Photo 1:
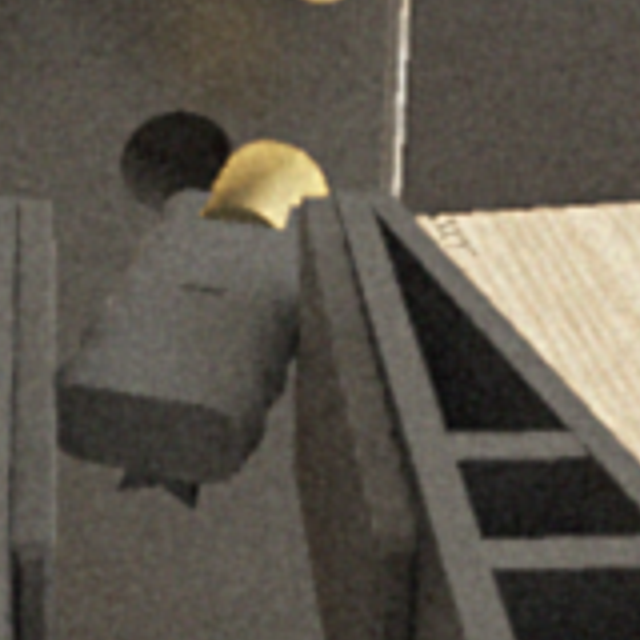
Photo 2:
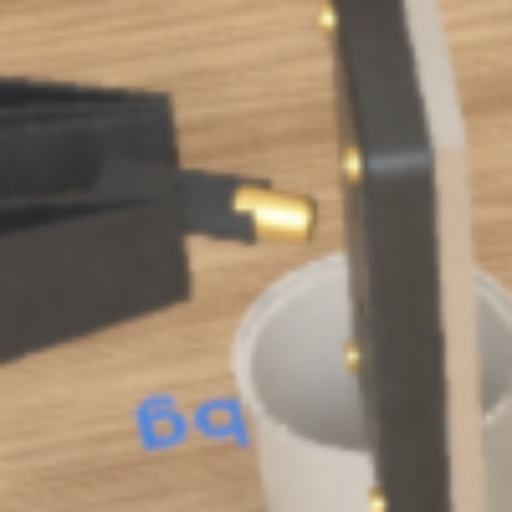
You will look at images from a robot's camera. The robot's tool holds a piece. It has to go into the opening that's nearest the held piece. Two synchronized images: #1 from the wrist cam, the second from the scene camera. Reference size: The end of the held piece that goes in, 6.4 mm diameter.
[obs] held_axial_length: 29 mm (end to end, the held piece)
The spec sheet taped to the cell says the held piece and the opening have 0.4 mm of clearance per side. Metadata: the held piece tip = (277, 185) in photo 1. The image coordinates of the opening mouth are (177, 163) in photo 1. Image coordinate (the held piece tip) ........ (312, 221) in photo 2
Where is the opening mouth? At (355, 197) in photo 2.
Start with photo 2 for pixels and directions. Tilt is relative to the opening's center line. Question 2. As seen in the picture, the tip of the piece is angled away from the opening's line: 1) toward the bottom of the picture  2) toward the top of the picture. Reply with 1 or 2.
1
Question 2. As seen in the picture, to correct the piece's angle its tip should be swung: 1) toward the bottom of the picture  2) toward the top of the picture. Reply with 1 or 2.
2
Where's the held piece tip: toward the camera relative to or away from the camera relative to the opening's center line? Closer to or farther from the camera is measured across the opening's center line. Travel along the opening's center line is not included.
toward
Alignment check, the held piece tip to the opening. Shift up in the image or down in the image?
up
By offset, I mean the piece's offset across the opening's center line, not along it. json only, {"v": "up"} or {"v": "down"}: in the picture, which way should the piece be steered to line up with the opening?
{"v": "up"}
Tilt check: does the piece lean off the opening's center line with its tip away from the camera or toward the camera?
toward
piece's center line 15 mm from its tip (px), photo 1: (214, 301)
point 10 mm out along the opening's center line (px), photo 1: (193, 243)
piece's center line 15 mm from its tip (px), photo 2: (200, 202)
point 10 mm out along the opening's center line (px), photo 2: (279, 206)
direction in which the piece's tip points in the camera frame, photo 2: [0.97, 0.15, -0.17]
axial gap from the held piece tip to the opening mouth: 6 mm
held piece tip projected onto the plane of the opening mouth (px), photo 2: (359, 215)
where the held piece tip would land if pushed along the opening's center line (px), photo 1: (263, 138)
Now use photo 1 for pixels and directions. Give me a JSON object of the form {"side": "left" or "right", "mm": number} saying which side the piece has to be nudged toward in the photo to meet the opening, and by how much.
{"side": "left", "mm": 6}
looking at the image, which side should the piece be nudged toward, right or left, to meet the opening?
left
